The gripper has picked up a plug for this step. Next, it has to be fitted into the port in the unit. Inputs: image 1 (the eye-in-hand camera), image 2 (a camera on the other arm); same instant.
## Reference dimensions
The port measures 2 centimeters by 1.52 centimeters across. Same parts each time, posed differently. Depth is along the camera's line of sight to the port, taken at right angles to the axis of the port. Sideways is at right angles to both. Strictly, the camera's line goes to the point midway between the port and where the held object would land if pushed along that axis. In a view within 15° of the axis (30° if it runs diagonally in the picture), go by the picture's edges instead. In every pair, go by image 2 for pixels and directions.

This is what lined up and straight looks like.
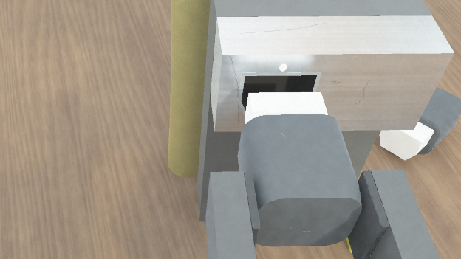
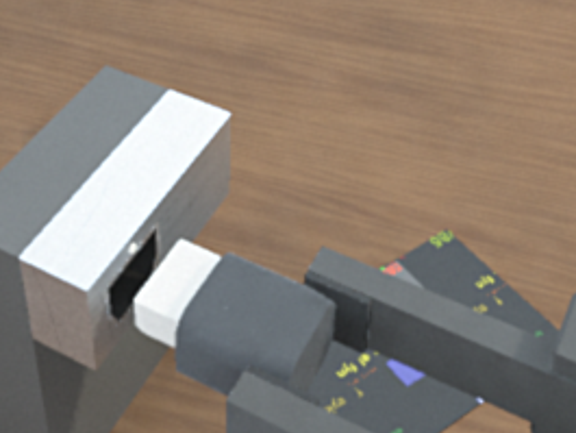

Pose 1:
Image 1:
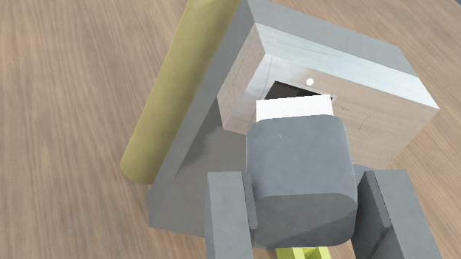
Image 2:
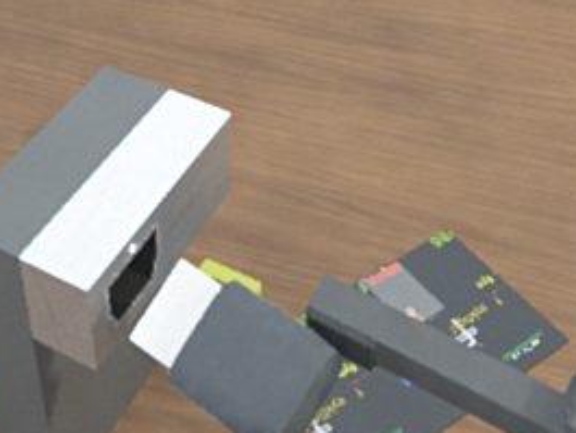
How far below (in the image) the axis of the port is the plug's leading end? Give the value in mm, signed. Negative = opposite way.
2.0
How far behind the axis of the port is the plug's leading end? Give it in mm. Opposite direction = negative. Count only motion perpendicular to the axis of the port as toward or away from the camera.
-6.6
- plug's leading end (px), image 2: (165, 304)
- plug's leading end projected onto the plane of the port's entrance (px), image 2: (120, 282)

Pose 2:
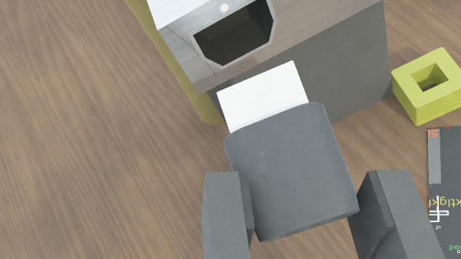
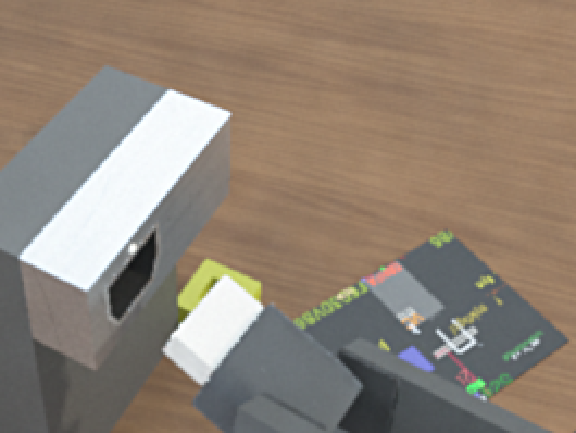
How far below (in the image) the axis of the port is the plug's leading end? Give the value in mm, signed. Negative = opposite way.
2.4
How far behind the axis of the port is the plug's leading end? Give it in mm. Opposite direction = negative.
2.8
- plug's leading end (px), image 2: (191, 317)
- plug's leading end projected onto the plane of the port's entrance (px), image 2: (133, 290)

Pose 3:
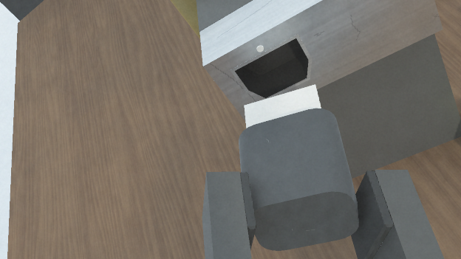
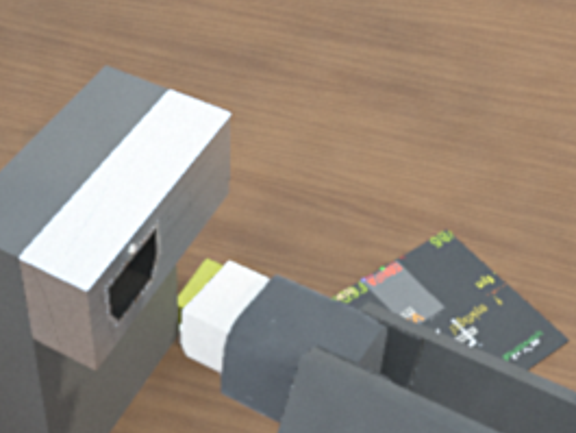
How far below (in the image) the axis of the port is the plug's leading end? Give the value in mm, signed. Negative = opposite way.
-0.1
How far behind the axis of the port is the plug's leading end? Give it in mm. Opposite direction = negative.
-0.1
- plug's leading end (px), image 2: (204, 311)
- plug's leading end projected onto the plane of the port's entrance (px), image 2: (134, 278)

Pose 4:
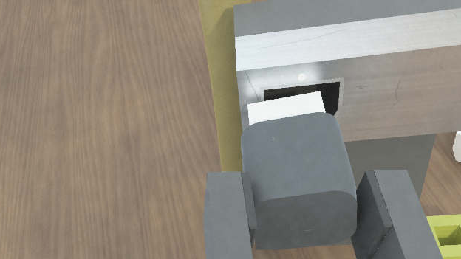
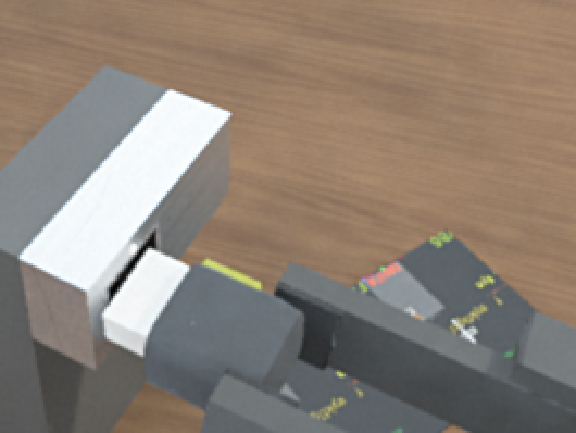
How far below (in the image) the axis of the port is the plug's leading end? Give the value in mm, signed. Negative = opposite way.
4.7
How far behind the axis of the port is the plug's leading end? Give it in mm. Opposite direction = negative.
-0.9
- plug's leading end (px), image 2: (128, 299)
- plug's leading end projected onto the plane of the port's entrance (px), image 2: (123, 297)

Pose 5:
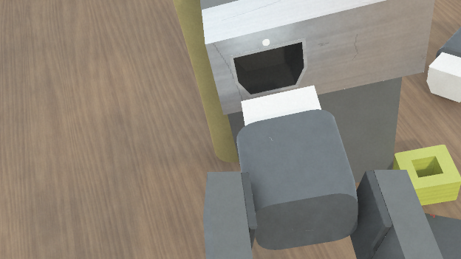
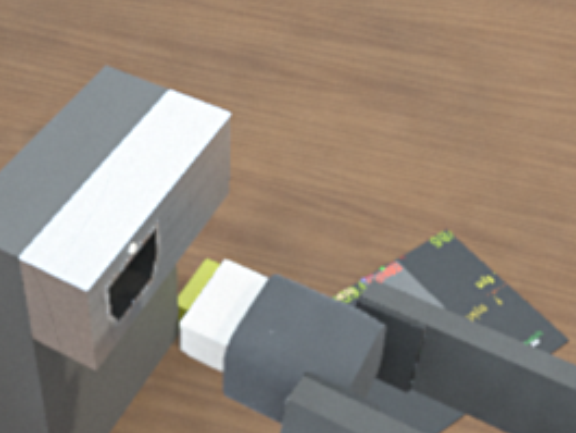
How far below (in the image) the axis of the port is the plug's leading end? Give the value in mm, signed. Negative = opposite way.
0.1
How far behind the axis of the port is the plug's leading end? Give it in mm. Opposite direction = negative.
0.2
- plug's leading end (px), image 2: (203, 311)
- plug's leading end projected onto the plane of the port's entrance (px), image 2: (134, 279)
